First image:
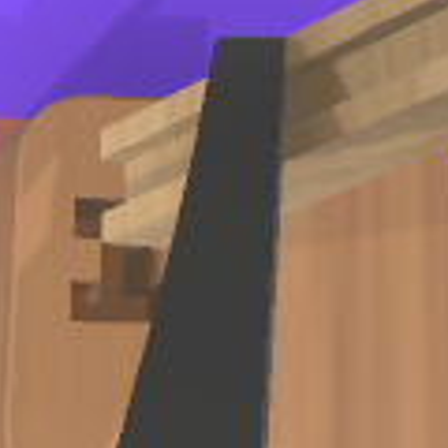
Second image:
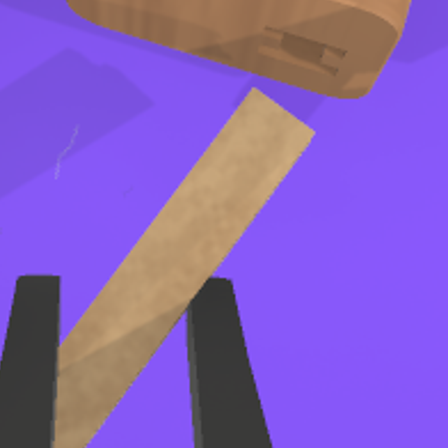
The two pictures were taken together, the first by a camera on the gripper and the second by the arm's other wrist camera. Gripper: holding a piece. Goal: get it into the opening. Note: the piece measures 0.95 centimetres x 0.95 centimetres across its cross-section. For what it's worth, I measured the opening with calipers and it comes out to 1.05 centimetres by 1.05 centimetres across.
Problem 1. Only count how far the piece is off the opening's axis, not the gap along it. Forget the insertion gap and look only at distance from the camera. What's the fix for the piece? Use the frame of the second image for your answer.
Move it toward the camera.
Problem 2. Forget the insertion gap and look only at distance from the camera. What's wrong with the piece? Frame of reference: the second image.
Too far from the camera.
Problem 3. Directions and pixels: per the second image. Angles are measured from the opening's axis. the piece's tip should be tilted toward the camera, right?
no
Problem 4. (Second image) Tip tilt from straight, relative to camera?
9° toward the camera.
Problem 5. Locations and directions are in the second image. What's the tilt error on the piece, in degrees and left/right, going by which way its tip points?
20° right
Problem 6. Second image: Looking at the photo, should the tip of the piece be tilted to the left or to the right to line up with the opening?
To the left.
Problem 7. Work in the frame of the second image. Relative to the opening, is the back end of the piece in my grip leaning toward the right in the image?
No
